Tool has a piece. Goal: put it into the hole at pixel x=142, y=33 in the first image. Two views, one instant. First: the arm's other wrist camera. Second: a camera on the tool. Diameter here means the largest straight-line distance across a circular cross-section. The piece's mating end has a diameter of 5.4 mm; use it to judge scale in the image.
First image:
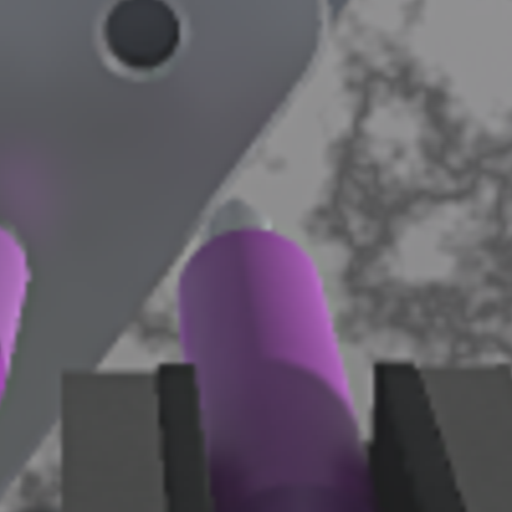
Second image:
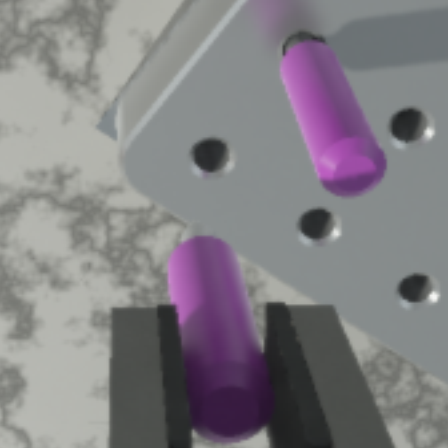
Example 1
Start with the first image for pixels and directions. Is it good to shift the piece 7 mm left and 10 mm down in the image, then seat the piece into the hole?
Not yet. That move goes the wrong way. Tilt the piece's tail end 10.6 degrees up in the image, pivoting on its tip. Move the piece 7 mm left and 10 mm up in the image. Then slide it straight in.
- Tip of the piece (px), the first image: (231, 200)
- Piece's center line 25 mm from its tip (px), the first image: (254, 326)
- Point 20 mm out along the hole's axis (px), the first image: (143, 54)
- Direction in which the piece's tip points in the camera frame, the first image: [-0.01, -0.30, 0.95]
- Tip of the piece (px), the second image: (194, 222)
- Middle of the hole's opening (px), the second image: (211, 158)
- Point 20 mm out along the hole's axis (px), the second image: (222, 209)
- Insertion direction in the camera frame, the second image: [-0.03, -0.47, 0.88]
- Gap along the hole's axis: 40 mm
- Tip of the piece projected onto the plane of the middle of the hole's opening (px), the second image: (178, 114)
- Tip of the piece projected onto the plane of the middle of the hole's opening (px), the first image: (212, 131)
